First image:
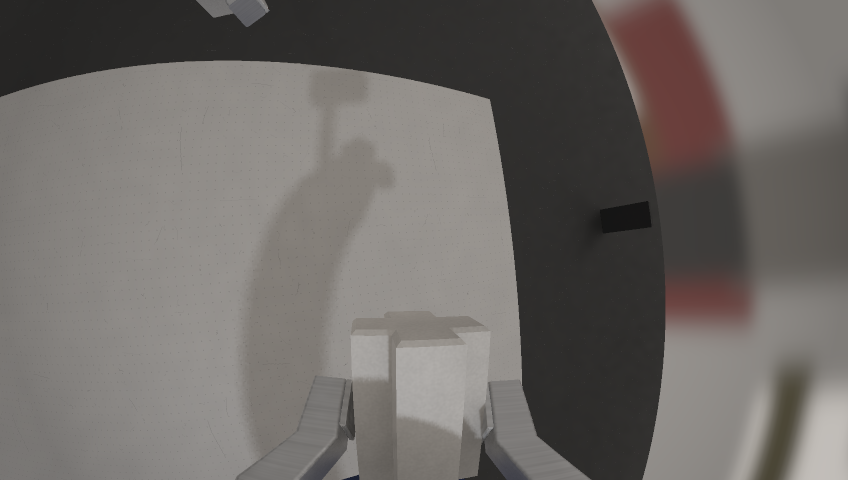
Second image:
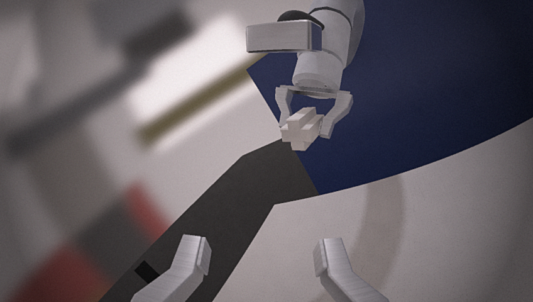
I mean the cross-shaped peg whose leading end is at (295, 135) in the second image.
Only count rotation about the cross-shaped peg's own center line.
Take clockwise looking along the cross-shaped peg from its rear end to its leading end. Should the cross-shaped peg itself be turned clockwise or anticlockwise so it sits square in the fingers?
anticlockwise
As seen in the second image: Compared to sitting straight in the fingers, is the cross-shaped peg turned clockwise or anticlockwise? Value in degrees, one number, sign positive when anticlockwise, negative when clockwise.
11
